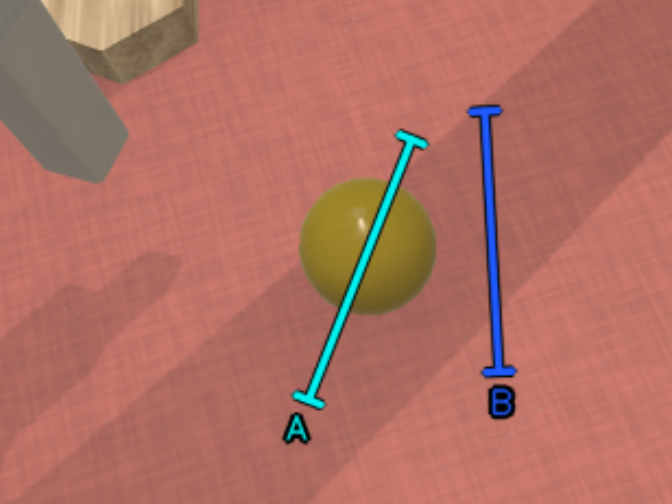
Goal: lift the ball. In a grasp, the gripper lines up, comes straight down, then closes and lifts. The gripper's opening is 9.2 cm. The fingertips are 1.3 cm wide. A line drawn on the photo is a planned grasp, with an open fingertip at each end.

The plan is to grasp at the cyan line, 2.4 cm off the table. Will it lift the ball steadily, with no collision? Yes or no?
Yes
